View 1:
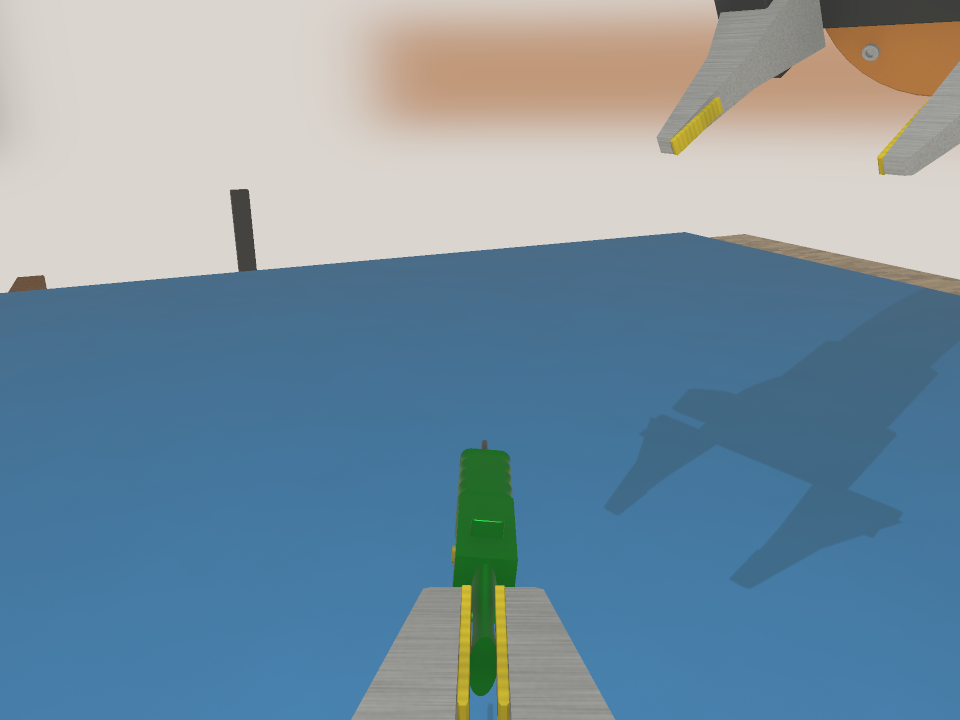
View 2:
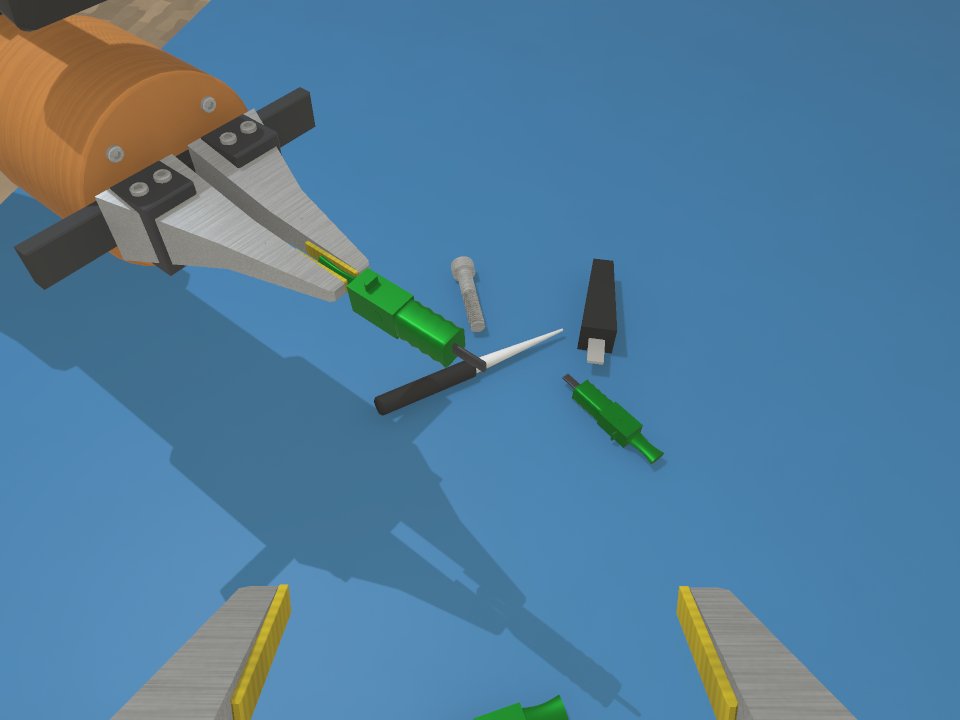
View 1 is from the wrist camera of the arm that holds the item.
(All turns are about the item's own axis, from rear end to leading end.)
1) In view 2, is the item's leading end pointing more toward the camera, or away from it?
toward
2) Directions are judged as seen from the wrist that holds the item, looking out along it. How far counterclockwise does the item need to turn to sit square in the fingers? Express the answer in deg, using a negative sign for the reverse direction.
5
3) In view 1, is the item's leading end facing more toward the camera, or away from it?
away
